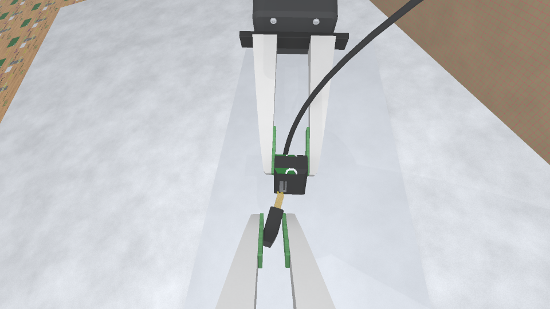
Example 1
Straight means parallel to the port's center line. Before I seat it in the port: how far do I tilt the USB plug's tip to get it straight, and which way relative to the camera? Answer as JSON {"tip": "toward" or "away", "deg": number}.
{"tip": "away", "deg": 9.2}

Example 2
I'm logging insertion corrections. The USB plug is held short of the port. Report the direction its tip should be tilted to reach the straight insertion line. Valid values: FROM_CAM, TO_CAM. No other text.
FROM_CAM

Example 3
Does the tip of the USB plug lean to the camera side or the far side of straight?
It leans to the camera side, by 9.2°.

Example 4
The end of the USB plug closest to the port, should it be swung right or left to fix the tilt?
It should be swung left.

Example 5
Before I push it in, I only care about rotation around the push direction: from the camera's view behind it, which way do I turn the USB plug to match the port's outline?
Counterclockwise

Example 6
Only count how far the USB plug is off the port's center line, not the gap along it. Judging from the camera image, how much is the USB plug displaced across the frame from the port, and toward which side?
1.9 mm toward the left

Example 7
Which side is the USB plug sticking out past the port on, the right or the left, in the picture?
left
